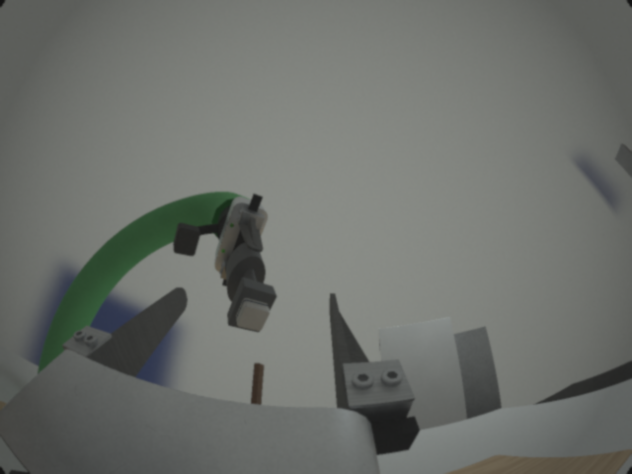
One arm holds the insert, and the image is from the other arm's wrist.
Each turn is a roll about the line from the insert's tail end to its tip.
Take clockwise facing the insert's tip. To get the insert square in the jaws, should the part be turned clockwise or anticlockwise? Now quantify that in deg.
3 degrees anticlockwise
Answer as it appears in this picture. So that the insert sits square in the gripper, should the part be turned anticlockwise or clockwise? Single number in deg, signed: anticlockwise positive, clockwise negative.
3
